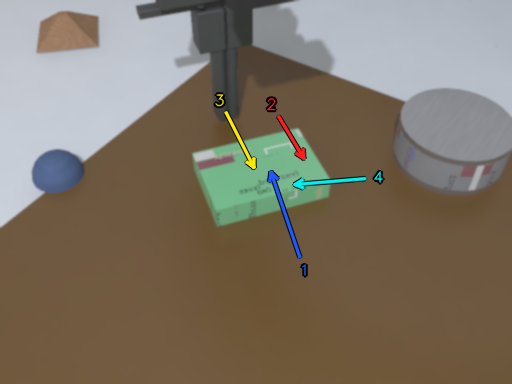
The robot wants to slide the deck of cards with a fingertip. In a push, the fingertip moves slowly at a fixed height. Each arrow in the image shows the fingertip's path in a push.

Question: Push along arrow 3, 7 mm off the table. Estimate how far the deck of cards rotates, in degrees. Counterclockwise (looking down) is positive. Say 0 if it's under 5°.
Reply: 0

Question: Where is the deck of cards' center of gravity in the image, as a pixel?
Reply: (259, 174)
